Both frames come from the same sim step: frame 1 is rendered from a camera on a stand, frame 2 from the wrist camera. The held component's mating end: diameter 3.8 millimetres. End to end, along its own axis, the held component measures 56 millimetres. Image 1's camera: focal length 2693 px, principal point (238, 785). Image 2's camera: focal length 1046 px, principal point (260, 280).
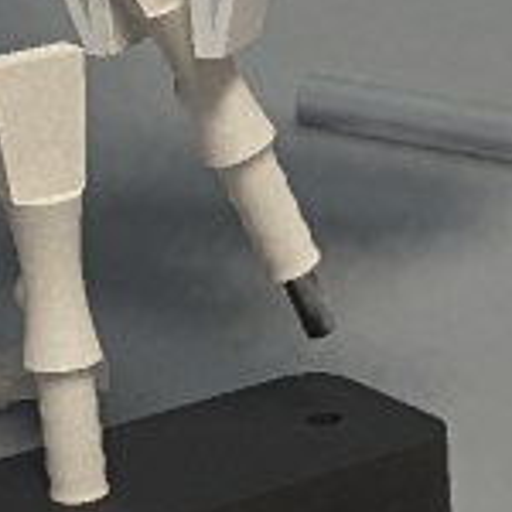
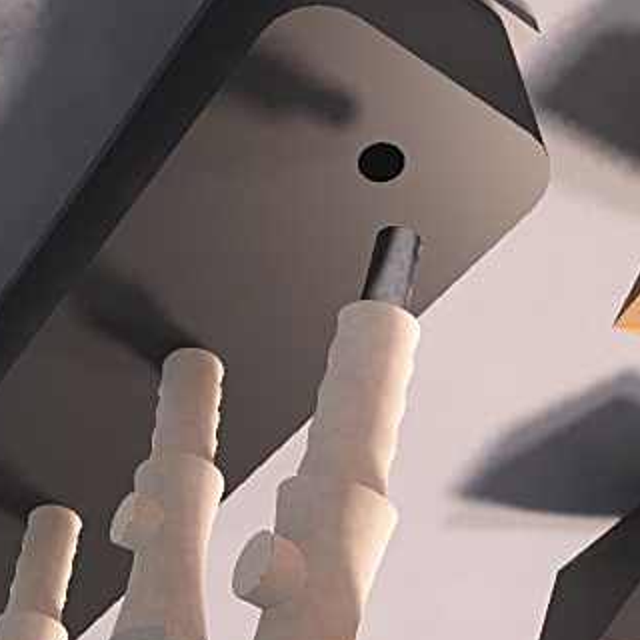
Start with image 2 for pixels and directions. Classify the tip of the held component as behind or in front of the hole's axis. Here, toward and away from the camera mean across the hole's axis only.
behind
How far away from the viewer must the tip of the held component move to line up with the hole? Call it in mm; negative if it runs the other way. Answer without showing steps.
-0.6
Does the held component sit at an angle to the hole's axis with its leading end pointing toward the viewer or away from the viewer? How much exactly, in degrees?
toward, 13.0°
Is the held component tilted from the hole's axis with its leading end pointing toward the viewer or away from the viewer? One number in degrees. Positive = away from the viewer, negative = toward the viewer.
-13.0
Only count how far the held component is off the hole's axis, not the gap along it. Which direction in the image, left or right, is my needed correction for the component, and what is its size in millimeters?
Left, 0.8 mm
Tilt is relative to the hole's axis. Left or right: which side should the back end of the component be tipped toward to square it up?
Right
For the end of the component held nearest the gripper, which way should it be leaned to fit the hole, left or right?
right
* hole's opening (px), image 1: (323, 419)
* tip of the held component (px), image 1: (322, 330)
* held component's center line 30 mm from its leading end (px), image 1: (216, 96)
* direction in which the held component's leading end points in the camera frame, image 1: [0.39, 0.74, 0.55]
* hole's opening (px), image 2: (381, 162)
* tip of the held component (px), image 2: (399, 239)
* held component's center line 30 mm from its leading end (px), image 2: (317, 587)
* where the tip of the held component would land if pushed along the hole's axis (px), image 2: (391, 167)
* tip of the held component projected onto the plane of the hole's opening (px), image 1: (329, 421)
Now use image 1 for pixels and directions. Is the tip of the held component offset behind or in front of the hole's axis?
in front
